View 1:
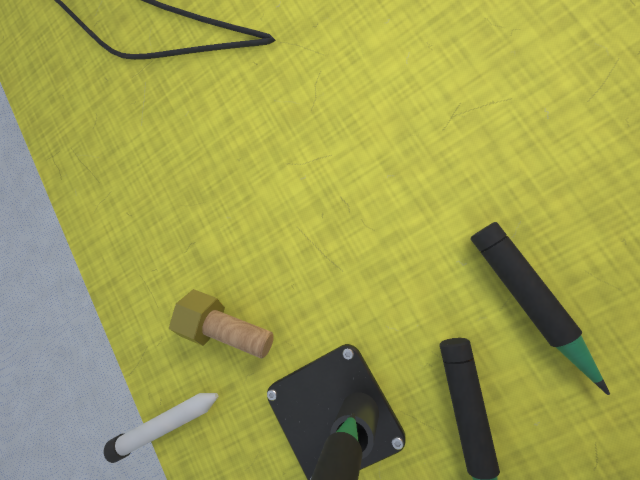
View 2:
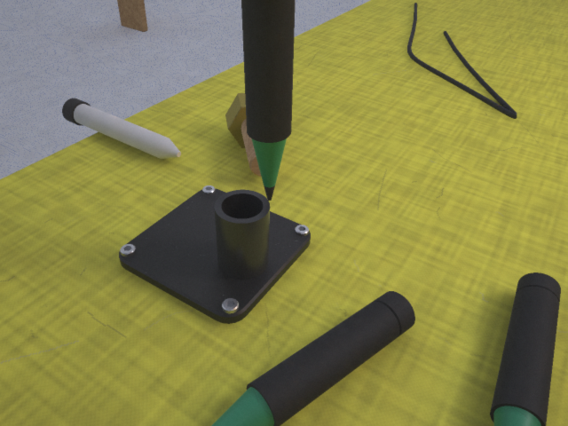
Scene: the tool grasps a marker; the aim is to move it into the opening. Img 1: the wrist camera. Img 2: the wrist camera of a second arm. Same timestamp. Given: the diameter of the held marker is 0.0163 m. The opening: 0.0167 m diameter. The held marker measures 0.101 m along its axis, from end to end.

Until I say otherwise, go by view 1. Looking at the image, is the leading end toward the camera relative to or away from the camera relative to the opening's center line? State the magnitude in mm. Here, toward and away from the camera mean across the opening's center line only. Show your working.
View 1: leading end at [353, 414], opening at [351, 437]
View 2: leading end at [269, 199], opening at [242, 205]
Let g be the gap along the axis, d the offset away from view 1's camera, and s the offset to the right in view 1
s ≈ -2.9 mm
In view 1 it looks -9.9 mm out along the axis: 0.47 g + 0.88 d + 0.01 s = -9.9
In view 2 it looks 2.4 mm out along the axis: 0.79 g - 0.04 d - 0.61 s = 2.4
Solving: g = 0.2 mm, d = -11.3 mm
So: toward, 11.3 mm
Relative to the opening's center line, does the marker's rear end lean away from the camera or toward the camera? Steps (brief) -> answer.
If it were straight, the marker would be seen about 25° from end-on
It's seen about 27° from end-on
Its rear end leans 27 - 25 = 2° away from the camera, so its leading end points toward the camera
So: away
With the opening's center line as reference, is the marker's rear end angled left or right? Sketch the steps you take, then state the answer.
Leading end at [353, 414]
30 mm back along its center line: [343, 448]
If it were straight, that would be at [342, 445]
The difference has a component of 2.6 px right
At about 2.47 px/mm, that's 2.6 / 2.47 = 1.1 mm
Its rear end leans asin(1.1 / 30) = 2° that way, so its leading end points left
So: right
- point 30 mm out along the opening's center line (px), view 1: [340, 473]
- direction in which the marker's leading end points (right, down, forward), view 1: [0.23, 0.01, 0.97]
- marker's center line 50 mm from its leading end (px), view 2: [268, 84]
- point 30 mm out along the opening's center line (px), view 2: [241, 139]
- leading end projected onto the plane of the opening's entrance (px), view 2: [269, 199]
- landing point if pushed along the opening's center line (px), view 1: [353, 414]
